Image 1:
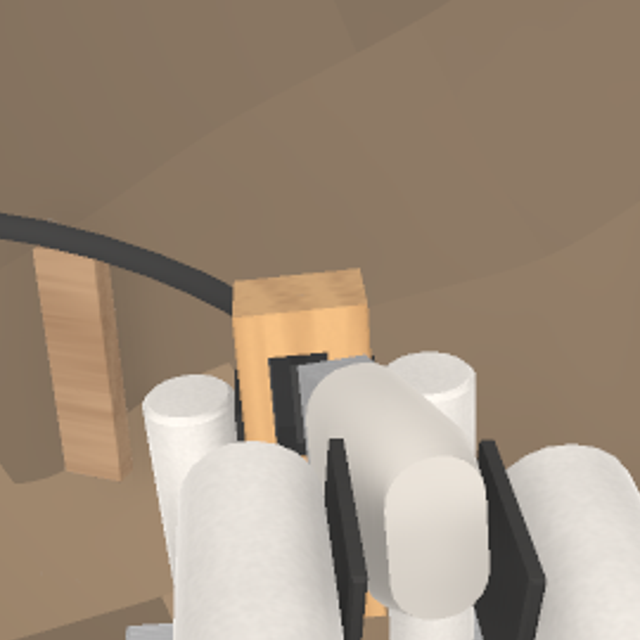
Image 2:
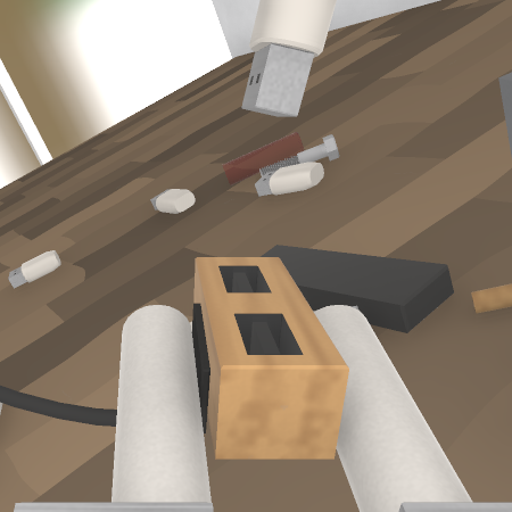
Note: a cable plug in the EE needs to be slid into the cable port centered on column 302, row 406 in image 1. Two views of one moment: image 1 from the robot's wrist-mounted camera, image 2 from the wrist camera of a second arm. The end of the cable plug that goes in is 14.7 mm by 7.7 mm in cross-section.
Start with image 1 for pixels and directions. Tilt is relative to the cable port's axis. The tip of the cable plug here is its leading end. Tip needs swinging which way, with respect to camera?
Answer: Toward the camera.

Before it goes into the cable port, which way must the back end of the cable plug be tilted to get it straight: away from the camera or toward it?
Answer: The back end must be tilted 6° away from the camera.

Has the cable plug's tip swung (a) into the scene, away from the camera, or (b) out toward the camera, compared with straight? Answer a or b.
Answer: a

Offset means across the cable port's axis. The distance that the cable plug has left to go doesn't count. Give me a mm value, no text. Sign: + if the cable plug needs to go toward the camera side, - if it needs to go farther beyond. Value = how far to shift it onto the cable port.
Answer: -10.3

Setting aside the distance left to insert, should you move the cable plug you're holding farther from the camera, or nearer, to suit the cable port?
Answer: Farther

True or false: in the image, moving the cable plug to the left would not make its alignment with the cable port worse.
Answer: True

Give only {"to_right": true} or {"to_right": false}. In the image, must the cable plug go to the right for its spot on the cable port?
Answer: {"to_right": false}

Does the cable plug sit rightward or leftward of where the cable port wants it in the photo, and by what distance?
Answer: Rightward, 4.1 mm

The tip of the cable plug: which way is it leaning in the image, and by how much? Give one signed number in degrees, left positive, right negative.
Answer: 12°

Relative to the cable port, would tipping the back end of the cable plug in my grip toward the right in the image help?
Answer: No

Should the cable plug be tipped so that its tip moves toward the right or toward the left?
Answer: Its tip should move toward the right.

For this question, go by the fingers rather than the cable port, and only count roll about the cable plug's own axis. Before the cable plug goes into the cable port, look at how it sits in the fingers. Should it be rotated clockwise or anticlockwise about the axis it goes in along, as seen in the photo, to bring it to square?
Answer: It should be rotated clockwise.

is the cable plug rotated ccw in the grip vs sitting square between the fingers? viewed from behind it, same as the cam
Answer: yes
